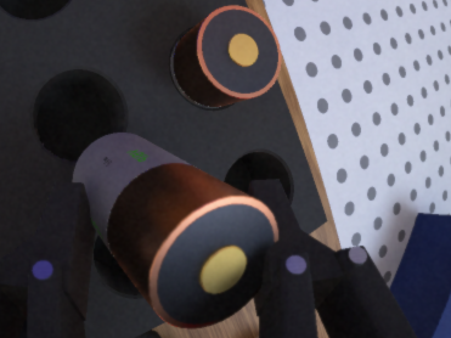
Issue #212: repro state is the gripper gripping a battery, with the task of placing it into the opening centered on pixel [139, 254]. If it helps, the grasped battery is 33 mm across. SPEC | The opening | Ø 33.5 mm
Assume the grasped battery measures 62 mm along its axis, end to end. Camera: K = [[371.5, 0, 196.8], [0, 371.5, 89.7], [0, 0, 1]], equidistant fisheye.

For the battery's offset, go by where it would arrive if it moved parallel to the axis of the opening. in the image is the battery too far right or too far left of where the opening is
too far left
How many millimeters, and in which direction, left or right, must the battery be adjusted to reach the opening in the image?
8.1 mm, right
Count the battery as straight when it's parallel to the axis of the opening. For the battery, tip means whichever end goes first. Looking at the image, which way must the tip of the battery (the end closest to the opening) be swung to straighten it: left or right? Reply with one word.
right
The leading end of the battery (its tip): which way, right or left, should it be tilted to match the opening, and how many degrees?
Right, 10°
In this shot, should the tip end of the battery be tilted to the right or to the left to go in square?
It should be tilted to the right.
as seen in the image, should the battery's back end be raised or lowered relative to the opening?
it should be raised.
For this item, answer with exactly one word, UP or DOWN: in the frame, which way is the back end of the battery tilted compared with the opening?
DOWN
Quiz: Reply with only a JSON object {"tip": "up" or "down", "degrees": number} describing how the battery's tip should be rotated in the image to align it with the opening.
{"tip": "down", "degrees": 15}
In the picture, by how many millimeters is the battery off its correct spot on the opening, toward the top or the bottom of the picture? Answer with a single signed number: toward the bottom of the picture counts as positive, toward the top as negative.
-28.9 mm
